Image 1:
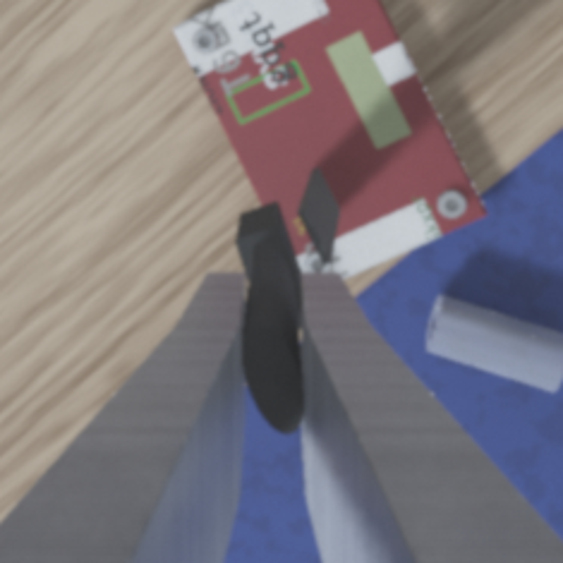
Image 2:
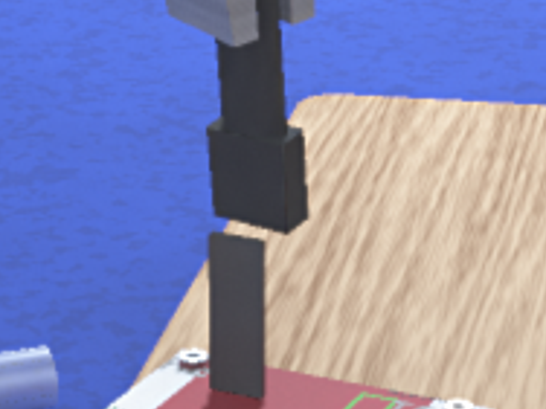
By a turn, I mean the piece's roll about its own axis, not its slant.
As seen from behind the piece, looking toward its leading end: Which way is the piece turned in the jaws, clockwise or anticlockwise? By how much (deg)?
19 deg anticlockwise
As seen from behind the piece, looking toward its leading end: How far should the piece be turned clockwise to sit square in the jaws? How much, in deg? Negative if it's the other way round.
19
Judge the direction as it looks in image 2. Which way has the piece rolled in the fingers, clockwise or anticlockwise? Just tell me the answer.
Anticlockwise
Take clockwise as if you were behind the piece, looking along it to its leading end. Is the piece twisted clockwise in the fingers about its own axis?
No
